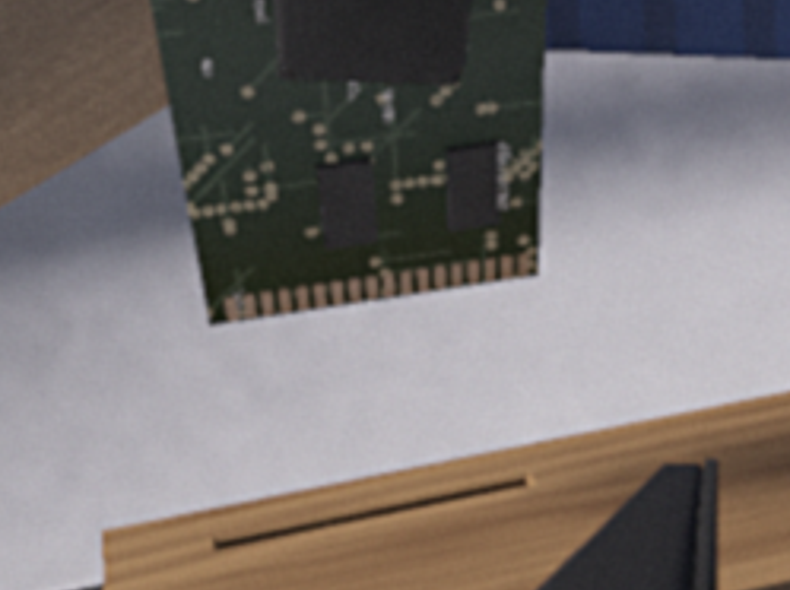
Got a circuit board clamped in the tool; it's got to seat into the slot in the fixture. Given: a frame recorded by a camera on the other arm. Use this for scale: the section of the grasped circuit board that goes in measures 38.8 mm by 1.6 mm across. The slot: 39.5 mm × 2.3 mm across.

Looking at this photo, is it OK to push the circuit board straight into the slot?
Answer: Not yet. Tilt the circuit board's top 3° left and 19° away from the camera, pivoting on its lower end. Move the circuit board 4 mm left. Then slide it straight in.
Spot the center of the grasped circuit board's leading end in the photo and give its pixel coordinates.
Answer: (376, 297)
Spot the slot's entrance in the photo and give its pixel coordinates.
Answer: (375, 510)
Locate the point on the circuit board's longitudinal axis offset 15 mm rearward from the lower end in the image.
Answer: (369, 197)
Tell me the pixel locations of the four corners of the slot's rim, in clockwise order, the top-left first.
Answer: (216, 538), (526, 474), (530, 483), (217, 548)
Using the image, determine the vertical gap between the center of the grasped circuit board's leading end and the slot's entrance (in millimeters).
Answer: 29
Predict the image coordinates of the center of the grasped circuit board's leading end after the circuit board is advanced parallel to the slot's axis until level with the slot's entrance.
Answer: (410, 504)
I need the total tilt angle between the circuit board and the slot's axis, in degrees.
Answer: 19
